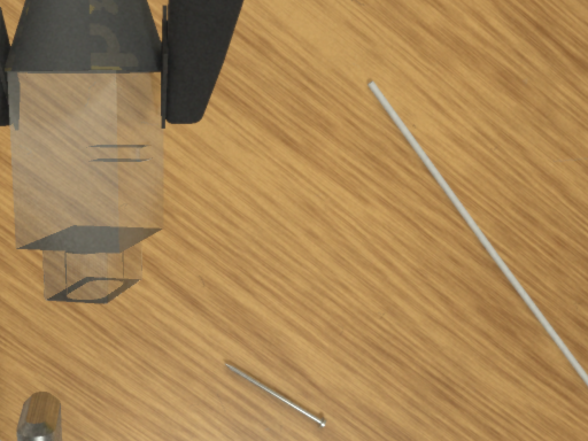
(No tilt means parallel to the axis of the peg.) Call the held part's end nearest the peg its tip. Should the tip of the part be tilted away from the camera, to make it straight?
Yes

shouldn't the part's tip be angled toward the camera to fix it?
no

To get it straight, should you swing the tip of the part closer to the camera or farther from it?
farther

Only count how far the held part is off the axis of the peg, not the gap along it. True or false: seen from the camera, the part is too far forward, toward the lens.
False

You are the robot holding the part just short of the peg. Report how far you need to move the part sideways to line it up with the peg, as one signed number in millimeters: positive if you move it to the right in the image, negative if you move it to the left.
-11.6 mm

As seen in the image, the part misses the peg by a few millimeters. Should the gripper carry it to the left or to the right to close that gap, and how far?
To the left, 11.6 mm

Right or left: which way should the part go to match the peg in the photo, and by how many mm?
Left, 11.6 mm
